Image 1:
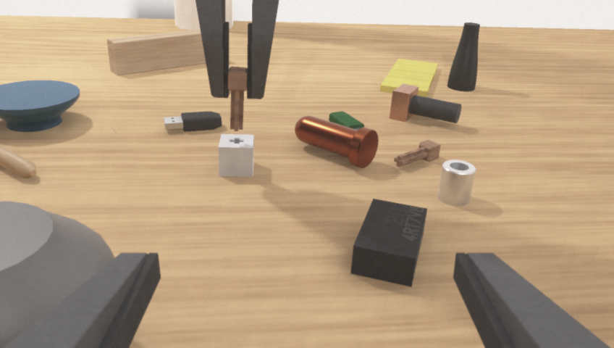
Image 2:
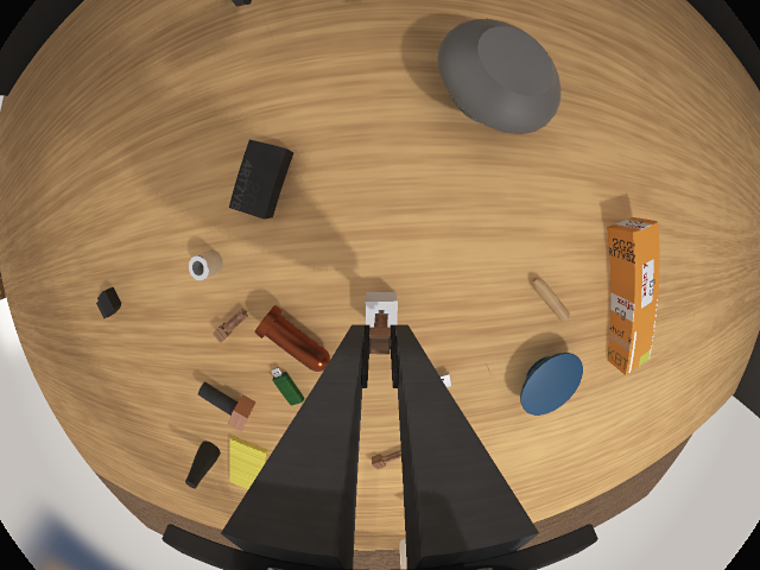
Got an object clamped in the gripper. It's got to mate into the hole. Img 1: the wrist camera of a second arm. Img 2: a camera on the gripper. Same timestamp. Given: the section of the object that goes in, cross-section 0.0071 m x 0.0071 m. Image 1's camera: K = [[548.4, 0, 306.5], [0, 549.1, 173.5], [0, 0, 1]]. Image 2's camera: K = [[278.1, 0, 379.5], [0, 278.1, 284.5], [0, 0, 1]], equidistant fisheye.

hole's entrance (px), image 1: [236, 140]
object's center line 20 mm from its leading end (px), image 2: [380, 332]
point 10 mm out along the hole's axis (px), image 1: [236, 124]
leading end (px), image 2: [381, 316]
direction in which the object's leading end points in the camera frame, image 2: [0.03, -0.29, 0.96]
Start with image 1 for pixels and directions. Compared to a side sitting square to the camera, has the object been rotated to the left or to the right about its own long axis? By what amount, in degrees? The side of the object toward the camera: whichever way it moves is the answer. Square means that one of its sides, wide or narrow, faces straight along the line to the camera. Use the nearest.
Can't tell exactly from this view: somewhere between 31° left and 7° right. A closer look or another angle would help.
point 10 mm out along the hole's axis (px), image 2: [381, 323]
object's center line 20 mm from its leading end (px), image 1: [237, 95]
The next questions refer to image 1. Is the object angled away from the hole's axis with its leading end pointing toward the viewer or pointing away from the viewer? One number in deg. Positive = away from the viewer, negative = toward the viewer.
0
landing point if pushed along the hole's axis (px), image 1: [236, 143]
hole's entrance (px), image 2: [381, 316]
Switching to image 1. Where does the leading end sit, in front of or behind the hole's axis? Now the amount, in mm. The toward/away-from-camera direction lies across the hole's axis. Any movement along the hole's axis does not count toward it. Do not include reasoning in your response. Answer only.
in front, 3.5 mm
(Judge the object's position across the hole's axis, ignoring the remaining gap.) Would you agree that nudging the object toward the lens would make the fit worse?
Yes
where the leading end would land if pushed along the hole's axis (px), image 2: [381, 310]
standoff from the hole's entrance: 8.8 mm
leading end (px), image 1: [236, 128]
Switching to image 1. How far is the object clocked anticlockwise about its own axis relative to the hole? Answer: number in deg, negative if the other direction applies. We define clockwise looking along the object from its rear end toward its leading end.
0
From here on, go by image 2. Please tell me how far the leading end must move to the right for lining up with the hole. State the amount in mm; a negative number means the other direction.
0.1
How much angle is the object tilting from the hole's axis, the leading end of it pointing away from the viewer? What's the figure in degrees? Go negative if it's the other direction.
0
